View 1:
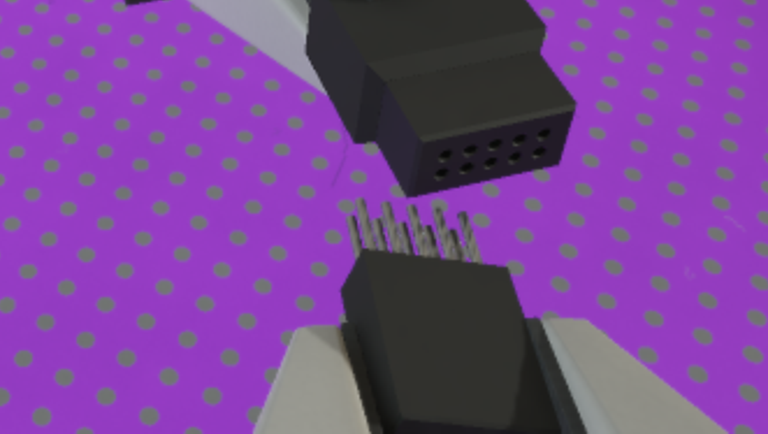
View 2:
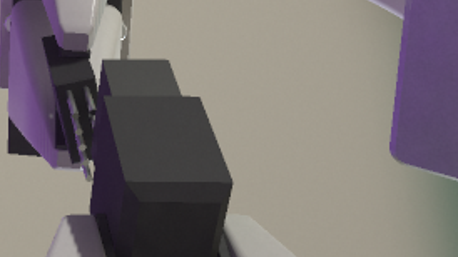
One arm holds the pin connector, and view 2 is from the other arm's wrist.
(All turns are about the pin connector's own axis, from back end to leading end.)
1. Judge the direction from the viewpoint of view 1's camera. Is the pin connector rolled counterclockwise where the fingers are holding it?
no

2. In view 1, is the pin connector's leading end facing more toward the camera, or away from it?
away
